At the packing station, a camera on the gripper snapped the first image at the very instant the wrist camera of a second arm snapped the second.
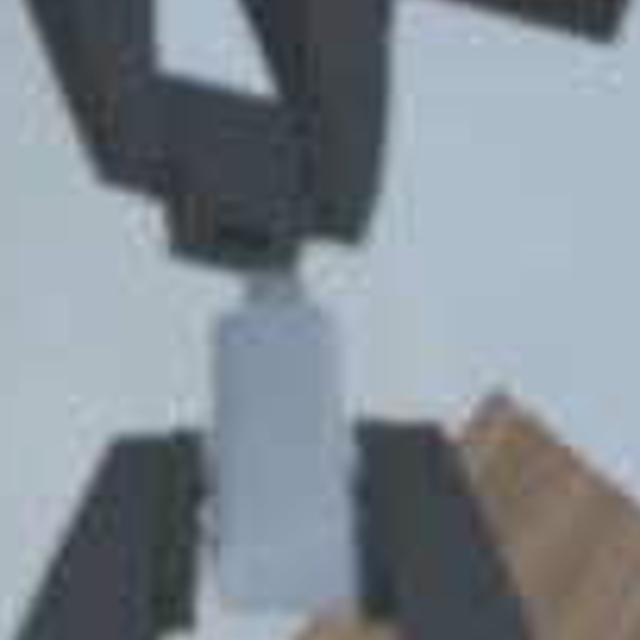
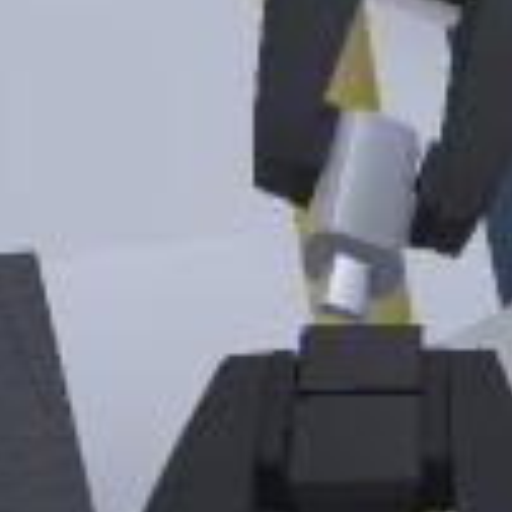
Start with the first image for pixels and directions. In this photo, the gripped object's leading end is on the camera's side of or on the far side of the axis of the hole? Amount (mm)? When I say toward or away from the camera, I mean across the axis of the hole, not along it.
Far side, 0.5 mm
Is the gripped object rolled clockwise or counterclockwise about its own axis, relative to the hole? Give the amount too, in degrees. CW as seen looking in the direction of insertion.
Counterclockwise, 20 deg
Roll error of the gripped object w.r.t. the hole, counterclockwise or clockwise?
Counterclockwise
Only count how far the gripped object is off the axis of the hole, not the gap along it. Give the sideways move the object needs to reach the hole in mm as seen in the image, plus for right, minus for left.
-2.2 mm
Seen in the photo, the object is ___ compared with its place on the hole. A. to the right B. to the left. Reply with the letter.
A
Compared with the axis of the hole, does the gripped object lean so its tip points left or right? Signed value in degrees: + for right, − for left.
3
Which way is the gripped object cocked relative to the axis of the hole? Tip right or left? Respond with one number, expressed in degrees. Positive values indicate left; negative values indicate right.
-3
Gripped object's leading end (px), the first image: [273, 279]
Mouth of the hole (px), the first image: [241, 236]
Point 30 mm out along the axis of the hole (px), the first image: [265, 403]
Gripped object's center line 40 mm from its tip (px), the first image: [282, 532]
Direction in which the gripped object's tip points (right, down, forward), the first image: [-0.05, -0.36, 0.93]
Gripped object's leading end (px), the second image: [342, 313]
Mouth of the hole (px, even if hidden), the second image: [362, 358]
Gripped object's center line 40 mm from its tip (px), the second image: [373, 155]
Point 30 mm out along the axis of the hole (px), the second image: [369, 221]
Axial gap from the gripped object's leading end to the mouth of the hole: 8.2 mm
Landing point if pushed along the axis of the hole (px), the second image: [339, 354]
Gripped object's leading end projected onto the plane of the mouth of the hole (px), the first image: [266, 237]
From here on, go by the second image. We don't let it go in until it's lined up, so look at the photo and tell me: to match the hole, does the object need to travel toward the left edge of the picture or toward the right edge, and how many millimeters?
Toward the right edge, 2.2 mm
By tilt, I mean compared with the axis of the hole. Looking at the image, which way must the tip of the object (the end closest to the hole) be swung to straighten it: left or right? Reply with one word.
right
